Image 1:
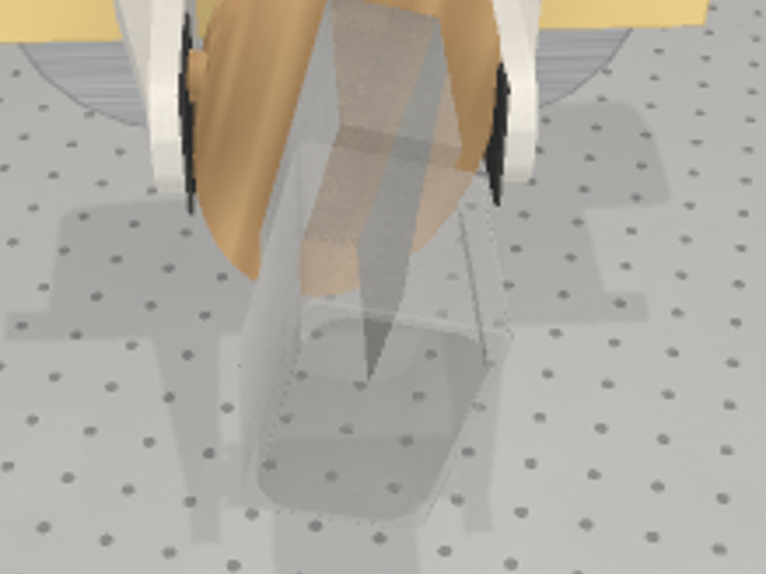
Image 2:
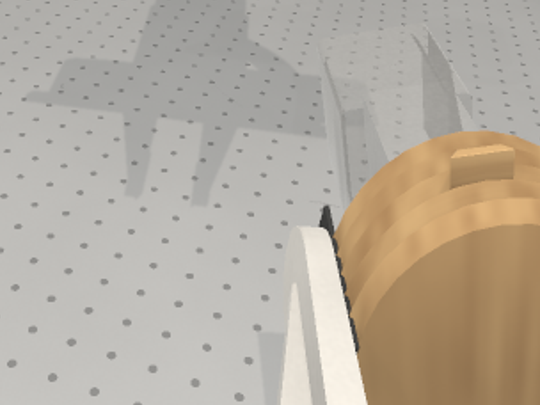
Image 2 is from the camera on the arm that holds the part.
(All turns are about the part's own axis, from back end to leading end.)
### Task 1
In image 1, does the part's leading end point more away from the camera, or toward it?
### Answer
toward
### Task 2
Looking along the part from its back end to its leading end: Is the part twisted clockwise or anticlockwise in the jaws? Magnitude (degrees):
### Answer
15° anticlockwise
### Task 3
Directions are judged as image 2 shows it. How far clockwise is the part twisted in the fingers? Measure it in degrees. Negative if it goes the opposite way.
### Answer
-15
